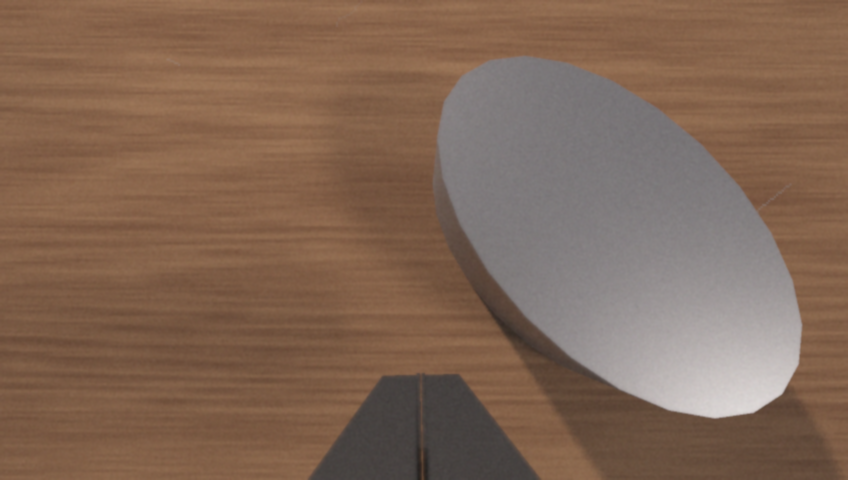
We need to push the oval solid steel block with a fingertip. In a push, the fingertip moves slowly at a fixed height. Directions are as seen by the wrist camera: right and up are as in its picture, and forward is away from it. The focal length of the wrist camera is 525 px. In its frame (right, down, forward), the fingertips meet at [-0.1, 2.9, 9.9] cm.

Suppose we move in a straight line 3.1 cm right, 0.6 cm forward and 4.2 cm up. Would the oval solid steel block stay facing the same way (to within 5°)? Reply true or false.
false
